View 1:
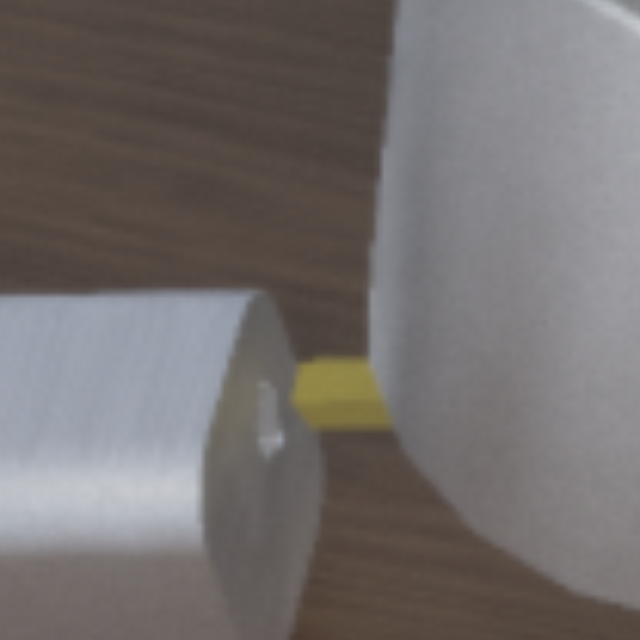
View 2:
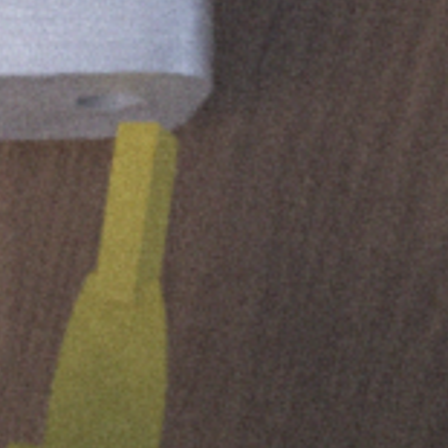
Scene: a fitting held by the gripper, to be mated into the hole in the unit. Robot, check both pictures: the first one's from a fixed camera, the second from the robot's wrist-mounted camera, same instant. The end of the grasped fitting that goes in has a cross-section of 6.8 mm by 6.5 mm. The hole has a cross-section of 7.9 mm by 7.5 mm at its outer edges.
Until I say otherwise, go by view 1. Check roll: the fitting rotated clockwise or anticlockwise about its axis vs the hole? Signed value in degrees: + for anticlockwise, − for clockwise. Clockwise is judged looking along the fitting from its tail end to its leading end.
3.1
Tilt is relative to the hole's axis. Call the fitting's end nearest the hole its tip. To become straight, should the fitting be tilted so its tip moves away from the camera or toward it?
It should be tilted so its tip moves toward the camera.
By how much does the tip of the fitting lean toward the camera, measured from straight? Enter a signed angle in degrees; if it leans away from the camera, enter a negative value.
-17.0°
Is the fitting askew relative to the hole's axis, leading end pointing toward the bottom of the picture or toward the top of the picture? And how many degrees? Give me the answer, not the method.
0.8° down
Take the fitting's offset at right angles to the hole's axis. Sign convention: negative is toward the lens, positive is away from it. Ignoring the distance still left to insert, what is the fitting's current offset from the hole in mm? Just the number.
2.4
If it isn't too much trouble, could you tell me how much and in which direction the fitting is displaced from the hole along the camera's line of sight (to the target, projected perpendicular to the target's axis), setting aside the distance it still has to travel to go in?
2.4 mm away from the camera
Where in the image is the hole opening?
(269, 420)
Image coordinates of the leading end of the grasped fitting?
(310, 392)
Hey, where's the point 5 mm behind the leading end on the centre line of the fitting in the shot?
(355, 391)
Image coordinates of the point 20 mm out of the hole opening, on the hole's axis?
(474, 416)
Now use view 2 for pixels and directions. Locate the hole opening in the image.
(109, 102)
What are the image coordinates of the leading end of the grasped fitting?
(144, 134)
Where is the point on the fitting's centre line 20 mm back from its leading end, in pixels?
(118, 321)
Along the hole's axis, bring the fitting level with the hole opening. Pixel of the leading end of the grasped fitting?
(144, 101)
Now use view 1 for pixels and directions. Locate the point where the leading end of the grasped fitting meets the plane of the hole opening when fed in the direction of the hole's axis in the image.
(277, 393)
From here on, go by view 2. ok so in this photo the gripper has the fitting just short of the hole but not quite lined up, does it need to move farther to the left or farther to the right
farther to the left
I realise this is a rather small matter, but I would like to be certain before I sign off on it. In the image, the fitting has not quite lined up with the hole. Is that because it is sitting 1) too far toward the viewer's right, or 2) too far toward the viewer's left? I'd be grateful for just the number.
1
